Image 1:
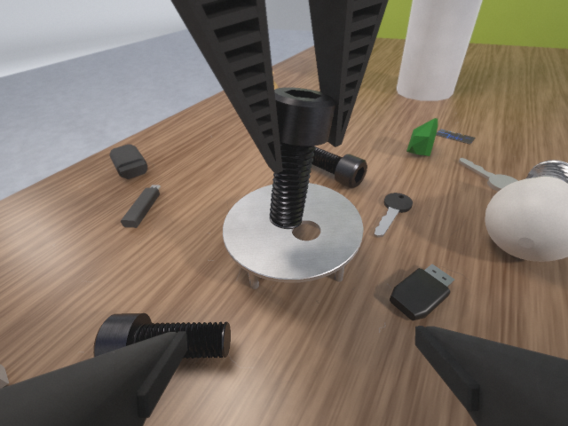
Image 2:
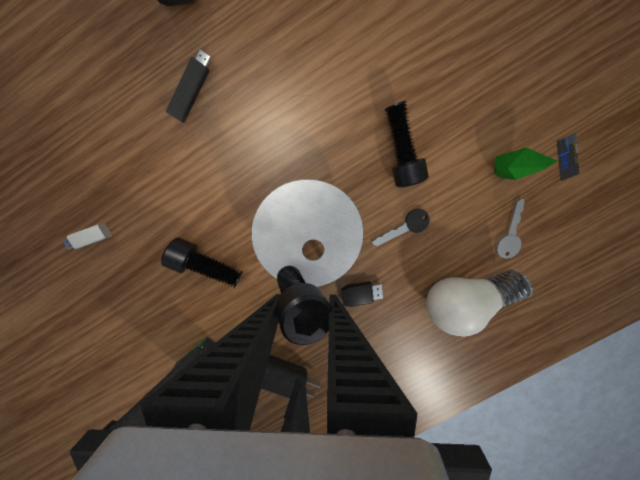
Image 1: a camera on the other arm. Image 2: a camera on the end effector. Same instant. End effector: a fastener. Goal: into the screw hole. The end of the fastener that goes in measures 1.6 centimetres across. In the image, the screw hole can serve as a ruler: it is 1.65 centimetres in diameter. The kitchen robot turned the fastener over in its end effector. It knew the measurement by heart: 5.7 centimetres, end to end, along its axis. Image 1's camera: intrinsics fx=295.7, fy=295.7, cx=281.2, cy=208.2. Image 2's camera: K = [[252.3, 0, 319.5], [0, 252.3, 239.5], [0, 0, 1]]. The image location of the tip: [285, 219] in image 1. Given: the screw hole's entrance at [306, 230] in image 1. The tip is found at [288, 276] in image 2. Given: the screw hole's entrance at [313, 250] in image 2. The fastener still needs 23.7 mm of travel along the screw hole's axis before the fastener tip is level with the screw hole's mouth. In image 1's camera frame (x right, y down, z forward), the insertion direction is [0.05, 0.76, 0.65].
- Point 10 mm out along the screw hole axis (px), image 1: [306, 217]
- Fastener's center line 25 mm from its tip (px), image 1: [292, 172]
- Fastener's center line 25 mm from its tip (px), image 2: [295, 292]
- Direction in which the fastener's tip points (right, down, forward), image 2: [-0.27, -0.22, 0.94]
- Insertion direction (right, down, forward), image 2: [-0.07, -0.27, 0.96]
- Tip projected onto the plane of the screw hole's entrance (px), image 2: [290, 263]
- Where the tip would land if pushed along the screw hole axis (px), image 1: [287, 253]
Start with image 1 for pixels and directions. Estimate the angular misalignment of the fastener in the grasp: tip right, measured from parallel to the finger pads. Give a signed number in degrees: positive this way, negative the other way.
-18
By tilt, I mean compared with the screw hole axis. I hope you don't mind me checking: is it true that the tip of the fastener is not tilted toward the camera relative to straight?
No
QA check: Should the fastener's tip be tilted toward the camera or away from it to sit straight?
The tip should be tilted 8° away from the camera.
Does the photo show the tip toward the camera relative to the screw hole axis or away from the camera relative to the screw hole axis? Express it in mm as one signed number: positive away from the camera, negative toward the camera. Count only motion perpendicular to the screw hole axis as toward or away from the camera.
-16.9
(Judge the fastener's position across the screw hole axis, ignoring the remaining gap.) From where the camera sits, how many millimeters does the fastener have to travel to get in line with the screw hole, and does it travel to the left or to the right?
10.5 mm, to the right
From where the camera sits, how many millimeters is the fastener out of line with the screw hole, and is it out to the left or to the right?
10.5 mm, to the left
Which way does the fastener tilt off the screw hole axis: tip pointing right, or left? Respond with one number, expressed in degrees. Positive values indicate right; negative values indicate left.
-9
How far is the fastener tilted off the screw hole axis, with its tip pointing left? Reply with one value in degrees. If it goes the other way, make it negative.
9
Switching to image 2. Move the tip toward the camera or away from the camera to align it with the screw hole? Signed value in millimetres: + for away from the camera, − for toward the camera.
-10.2
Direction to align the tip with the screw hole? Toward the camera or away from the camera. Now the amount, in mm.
10.2 mm toward
